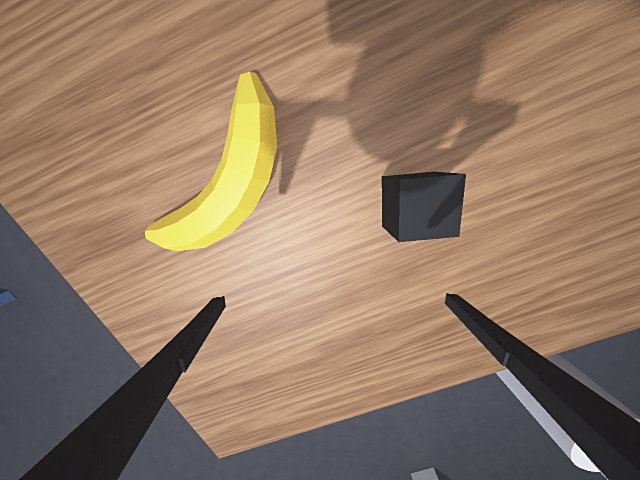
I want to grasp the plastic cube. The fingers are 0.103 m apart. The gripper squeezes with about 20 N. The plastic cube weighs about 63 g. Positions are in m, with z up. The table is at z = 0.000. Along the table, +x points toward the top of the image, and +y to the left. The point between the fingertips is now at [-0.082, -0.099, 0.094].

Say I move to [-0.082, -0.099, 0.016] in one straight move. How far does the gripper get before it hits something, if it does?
All the way

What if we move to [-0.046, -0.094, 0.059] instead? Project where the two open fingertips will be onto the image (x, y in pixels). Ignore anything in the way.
[229, 209] and [412, 208]

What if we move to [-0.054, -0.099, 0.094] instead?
[217, 245] and [455, 243]
